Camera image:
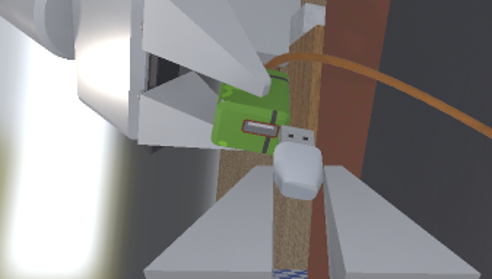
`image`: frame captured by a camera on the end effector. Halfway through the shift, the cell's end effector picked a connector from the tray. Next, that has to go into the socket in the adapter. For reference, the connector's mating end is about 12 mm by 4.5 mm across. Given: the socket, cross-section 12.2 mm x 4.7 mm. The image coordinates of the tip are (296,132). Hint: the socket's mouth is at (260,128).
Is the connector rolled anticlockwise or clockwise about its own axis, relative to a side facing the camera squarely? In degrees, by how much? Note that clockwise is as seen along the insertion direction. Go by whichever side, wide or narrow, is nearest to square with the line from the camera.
clockwise, 17°

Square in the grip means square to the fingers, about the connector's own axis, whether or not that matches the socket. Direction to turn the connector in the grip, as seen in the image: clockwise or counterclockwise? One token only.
counterclockwise

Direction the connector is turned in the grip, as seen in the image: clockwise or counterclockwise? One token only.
clockwise

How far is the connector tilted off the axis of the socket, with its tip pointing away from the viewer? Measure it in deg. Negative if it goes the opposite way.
0

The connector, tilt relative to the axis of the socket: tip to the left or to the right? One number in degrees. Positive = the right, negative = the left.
0

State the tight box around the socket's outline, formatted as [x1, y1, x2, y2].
[243, 120, 278, 136]

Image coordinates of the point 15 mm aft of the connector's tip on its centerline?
(297,159)

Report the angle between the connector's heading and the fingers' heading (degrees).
0°

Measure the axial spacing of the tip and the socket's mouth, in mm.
3.2 mm

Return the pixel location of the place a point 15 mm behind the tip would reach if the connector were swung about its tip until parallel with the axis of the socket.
(297,159)

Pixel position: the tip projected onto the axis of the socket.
(260,134)

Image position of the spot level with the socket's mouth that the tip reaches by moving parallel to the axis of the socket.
(295,126)
